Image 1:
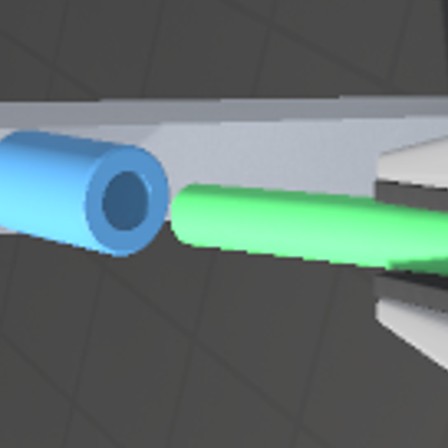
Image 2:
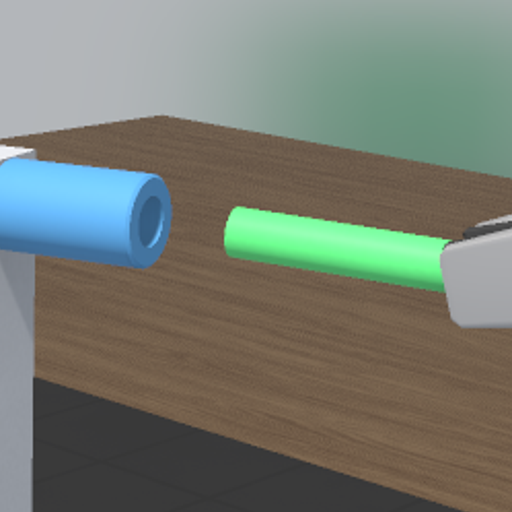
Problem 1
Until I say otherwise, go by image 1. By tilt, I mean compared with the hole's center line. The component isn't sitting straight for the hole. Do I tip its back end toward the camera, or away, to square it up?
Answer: Toward
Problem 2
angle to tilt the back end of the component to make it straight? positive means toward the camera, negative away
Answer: +2°
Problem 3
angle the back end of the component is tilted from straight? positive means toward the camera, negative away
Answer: -2°
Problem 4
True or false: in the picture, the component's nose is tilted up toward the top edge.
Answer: False
